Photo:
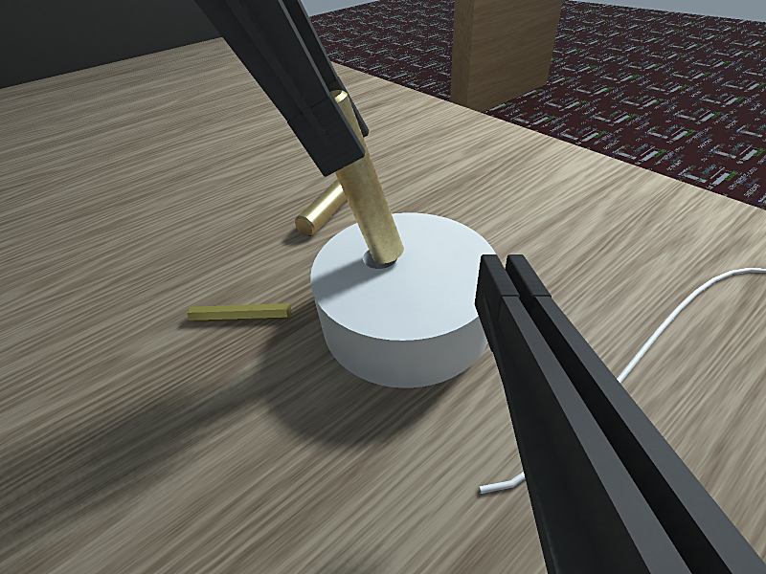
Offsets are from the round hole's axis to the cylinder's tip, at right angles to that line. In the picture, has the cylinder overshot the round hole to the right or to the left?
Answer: It has overshot to the right.

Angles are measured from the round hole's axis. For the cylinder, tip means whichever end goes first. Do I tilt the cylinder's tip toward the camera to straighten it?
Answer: No.

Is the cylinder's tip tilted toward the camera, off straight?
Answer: Yes.

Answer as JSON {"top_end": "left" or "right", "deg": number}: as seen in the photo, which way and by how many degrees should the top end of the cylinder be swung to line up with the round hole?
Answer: {"top_end": "right", "deg": 15}

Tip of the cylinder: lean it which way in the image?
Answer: Left
